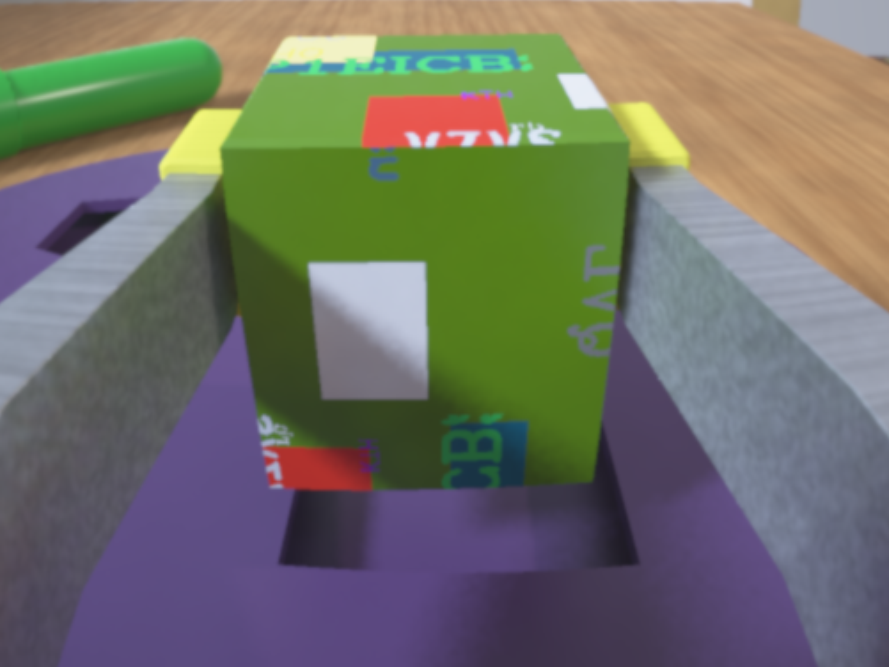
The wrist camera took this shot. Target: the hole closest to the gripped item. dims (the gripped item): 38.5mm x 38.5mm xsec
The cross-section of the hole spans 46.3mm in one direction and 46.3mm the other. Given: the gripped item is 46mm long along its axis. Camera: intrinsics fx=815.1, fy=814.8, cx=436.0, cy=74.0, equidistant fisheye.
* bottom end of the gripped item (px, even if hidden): [429, 394]
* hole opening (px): [457, 459]
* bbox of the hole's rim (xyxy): [277, 369, 640, 564]
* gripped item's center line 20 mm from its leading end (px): [427, 272]
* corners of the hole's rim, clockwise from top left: [322, 369], [588, 371], [640, 564], [277, 564]
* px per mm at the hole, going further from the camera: 4.2
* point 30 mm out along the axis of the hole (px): [461, 286]
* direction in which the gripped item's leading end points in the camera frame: [0.01, 0.95, 0.30]
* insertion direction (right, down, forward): [-0.01, 0.97, 0.24]
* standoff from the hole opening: 13.9 mm
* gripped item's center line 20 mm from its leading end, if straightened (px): [429, 267]
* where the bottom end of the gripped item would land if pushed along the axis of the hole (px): [429, 468]

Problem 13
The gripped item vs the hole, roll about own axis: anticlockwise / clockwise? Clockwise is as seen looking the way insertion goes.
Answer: anticlockwise

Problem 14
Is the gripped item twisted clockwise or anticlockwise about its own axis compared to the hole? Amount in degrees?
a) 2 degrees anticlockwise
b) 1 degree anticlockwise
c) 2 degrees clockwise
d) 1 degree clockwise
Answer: a

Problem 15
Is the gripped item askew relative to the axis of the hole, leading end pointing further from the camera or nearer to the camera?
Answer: further

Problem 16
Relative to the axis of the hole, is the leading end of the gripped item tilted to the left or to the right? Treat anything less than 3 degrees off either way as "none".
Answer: none

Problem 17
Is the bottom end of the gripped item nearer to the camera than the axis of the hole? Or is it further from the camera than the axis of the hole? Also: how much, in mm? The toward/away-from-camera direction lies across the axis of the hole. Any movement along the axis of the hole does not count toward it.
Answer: 2.2 mm nearer

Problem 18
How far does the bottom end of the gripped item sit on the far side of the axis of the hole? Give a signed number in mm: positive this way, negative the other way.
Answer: -2.2
